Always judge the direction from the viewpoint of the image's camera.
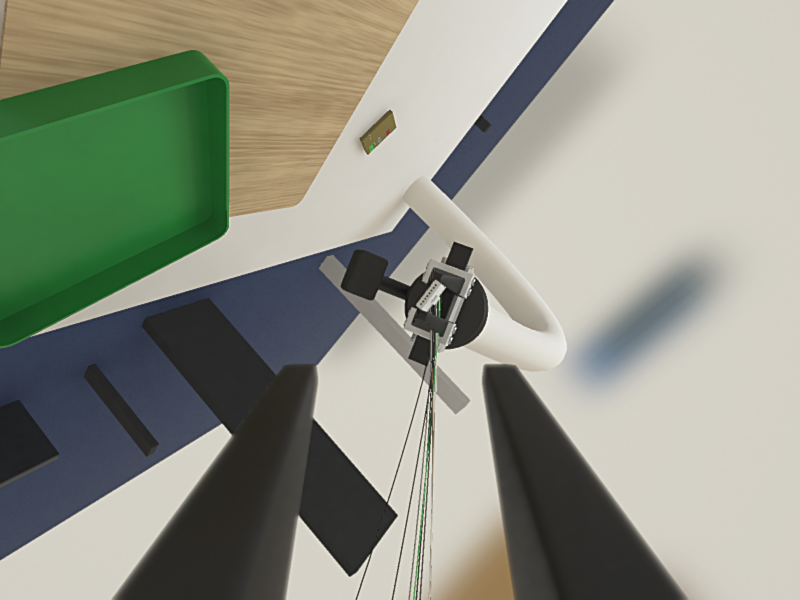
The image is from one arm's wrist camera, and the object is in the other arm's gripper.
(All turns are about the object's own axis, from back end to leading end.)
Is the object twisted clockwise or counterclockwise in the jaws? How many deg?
clockwise, 16°
